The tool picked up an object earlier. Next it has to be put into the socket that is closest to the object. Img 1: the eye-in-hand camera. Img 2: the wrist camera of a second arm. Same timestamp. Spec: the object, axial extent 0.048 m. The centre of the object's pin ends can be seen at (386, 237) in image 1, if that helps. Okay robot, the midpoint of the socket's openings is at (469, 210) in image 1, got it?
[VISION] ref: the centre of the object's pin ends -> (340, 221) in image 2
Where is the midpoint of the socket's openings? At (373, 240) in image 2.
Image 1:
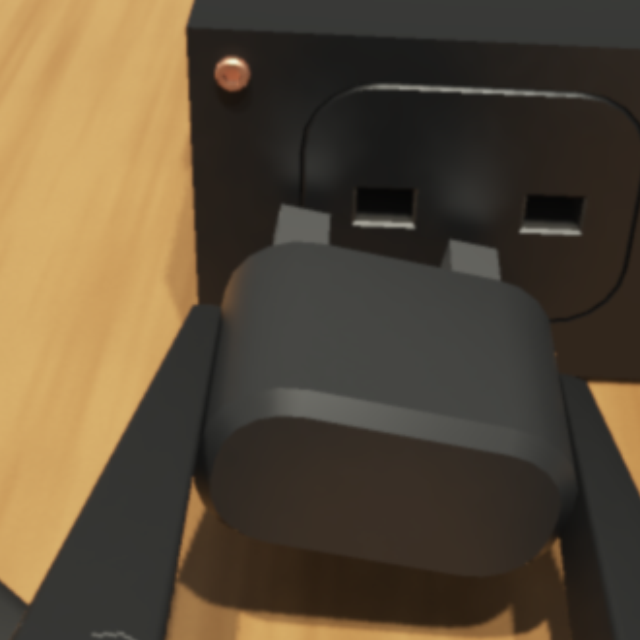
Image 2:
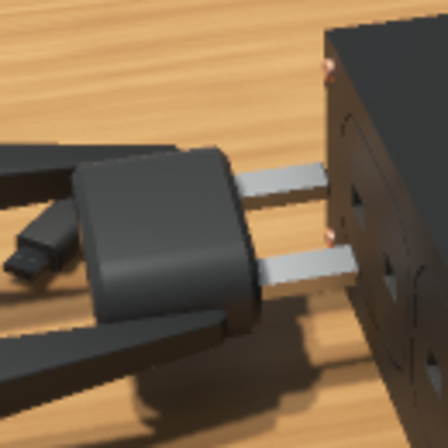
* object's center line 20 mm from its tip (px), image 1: (386, 331)
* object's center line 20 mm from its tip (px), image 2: (235, 237)
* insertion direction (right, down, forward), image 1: [0.00, -0.59, 0.81]
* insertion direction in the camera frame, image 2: [0.97, -0.16, 0.17]
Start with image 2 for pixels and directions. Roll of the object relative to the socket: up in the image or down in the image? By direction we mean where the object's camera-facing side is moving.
down
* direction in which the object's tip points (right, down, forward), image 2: [0.97, -0.16, 0.17]
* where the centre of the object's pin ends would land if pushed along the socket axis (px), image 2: (357, 218)
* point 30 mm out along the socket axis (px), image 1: (482, 353)
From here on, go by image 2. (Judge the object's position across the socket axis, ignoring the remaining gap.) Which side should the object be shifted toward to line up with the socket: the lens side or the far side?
the lens side
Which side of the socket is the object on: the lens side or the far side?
the far side
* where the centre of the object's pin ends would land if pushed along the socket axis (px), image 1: (386, 224)
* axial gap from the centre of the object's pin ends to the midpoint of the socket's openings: 3.3 mm
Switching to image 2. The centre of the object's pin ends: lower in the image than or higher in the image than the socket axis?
higher
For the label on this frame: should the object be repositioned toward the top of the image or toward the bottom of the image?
Bottom
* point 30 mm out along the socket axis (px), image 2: (208, 265)
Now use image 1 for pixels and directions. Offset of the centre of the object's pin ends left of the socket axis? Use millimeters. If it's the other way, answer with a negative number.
10.8
